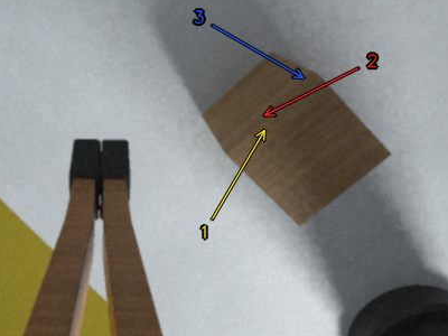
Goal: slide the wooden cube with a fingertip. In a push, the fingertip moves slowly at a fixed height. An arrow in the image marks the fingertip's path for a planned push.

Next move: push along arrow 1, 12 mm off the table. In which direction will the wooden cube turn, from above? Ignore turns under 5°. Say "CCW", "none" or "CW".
none
